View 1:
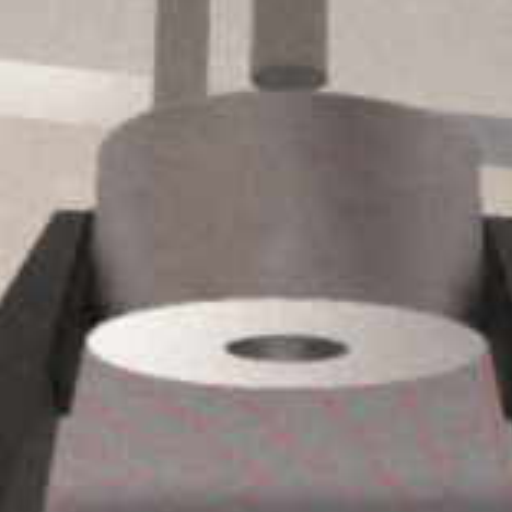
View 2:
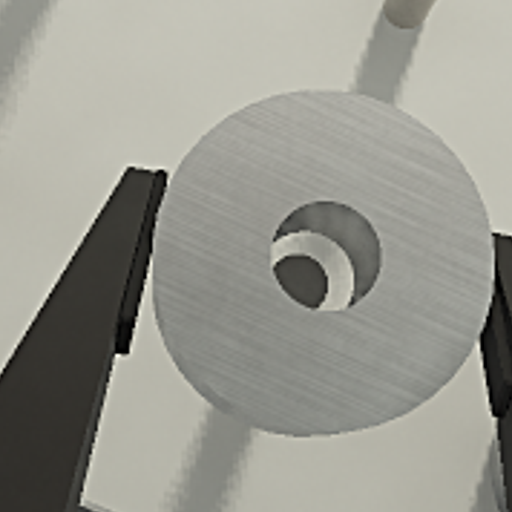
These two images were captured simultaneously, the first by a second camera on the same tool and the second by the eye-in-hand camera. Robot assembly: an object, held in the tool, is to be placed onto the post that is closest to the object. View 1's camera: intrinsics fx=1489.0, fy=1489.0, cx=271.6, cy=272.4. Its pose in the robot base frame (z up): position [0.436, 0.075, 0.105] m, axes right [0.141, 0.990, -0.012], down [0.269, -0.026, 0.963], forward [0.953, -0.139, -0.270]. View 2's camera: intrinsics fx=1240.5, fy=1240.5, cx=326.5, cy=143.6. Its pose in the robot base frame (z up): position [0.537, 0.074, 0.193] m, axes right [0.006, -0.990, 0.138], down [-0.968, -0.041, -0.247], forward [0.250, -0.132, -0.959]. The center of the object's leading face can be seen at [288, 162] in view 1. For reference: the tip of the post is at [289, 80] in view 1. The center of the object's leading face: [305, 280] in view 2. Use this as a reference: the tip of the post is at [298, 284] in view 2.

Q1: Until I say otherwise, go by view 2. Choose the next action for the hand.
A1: It's lined up and straight, so slide it straight on.

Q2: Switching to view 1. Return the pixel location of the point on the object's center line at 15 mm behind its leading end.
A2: [286, 330]

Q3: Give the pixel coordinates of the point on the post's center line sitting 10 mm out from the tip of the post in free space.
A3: [288, 187]

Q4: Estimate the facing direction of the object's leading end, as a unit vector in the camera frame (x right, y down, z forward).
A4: [0.01, -0.96, 0.27]

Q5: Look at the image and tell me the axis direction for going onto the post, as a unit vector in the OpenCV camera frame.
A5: [0.01, -0.96, 0.27]

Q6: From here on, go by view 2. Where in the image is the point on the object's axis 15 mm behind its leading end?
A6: [324, 258]

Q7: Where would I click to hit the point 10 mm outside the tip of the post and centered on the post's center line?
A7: [308, 271]

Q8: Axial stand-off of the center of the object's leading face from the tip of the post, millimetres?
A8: 8.0 mm

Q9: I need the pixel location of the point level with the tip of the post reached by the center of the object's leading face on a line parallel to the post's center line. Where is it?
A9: [297, 290]

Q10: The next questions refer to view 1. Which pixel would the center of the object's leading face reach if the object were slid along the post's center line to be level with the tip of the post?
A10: [289, 77]

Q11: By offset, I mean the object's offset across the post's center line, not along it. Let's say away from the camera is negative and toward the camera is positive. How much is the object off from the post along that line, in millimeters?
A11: +0.7 mm

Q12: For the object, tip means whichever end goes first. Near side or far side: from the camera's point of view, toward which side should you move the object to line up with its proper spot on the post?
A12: Far side
